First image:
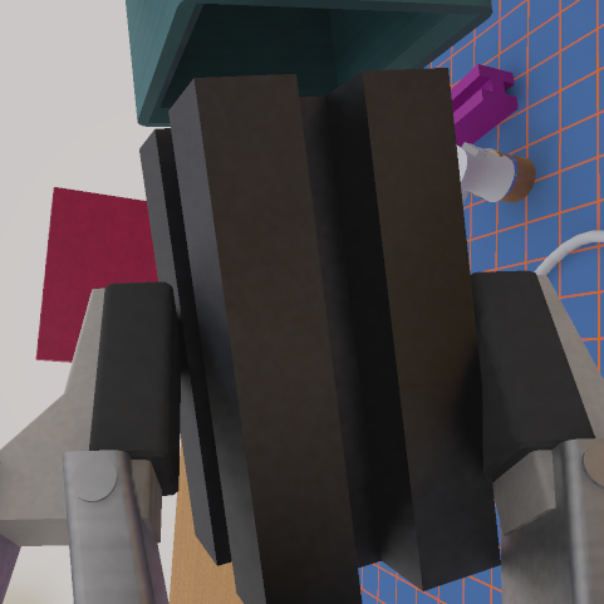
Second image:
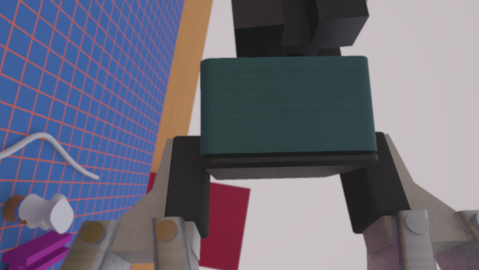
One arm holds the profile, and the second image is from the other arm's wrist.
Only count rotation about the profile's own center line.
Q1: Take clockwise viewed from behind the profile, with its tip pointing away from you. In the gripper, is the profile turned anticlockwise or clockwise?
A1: clockwise
